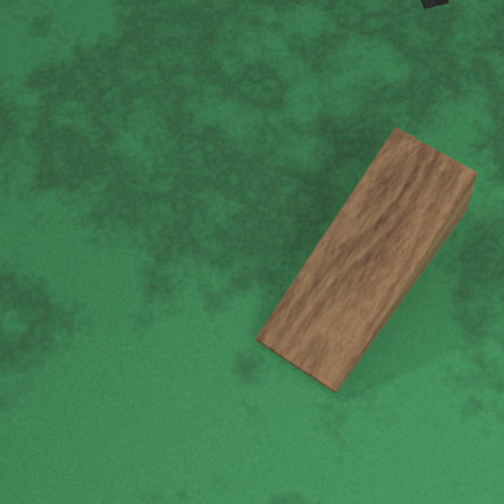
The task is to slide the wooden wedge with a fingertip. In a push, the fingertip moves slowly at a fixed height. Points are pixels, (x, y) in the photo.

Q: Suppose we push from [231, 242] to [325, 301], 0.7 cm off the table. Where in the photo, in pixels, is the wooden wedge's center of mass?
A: [385, 236]

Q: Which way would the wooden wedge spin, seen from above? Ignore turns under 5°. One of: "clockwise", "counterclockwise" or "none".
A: counterclockwise
